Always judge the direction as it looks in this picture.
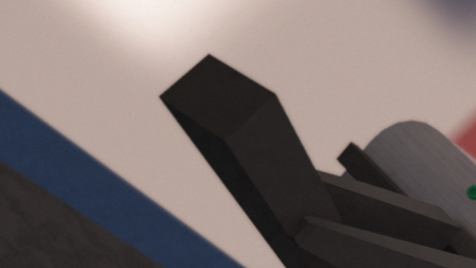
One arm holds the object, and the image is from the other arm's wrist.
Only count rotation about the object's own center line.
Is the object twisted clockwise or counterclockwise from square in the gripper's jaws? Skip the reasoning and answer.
Counterclockwise

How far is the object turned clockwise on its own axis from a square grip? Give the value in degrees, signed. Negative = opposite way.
-13
